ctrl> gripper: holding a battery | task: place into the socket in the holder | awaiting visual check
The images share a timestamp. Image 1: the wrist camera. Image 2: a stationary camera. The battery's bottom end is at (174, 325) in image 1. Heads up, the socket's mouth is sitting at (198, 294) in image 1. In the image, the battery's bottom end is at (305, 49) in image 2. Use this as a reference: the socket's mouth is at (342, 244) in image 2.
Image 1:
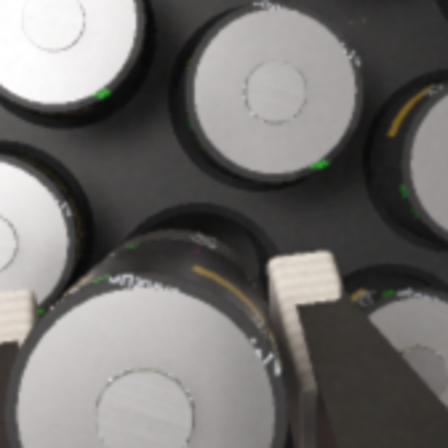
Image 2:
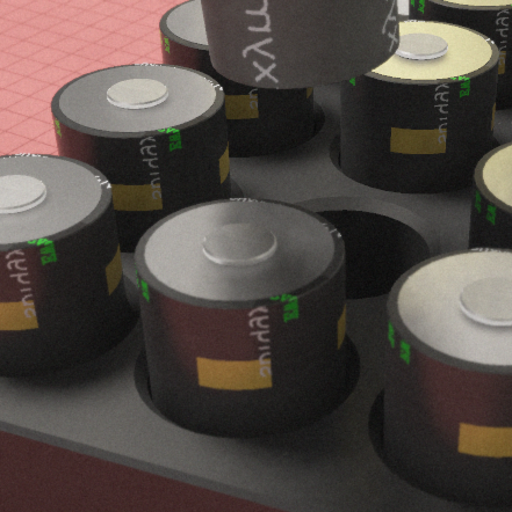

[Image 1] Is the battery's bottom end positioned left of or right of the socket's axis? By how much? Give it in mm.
6.3 mm left

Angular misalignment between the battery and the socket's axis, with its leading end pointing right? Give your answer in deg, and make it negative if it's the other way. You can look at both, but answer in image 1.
5

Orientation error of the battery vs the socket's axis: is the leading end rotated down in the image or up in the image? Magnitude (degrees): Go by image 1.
1° up
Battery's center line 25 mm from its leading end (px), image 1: (165, 354)
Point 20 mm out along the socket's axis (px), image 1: (204, 307)
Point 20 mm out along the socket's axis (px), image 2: (342, 151)
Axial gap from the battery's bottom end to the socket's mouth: 39.3 mm
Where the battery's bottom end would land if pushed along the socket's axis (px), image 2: (310, 244)
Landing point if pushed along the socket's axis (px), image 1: (167, 295)
